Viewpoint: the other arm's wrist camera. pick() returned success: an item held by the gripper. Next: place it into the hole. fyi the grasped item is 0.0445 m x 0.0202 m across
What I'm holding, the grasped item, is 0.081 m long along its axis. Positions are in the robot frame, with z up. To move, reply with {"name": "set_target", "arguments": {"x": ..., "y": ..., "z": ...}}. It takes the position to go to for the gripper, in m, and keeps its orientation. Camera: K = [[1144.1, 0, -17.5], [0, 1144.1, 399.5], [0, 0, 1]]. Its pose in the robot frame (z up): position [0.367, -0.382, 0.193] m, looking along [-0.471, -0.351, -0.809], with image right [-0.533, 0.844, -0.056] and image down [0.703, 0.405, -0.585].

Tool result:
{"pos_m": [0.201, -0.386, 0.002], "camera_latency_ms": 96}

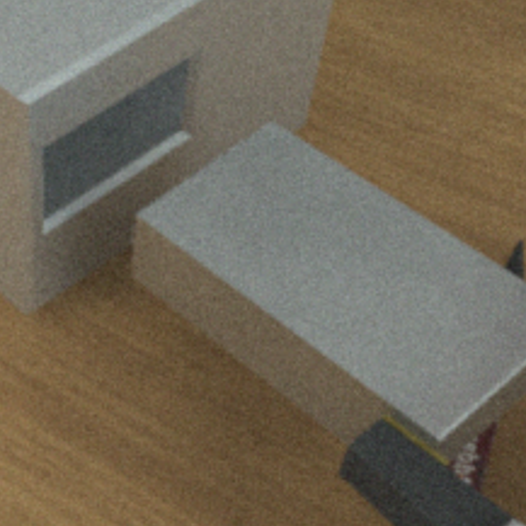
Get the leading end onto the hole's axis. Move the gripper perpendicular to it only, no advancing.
{"name": "set_target", "arguments": {"x": 0.201, "y": -0.386, "z": 0.002}}
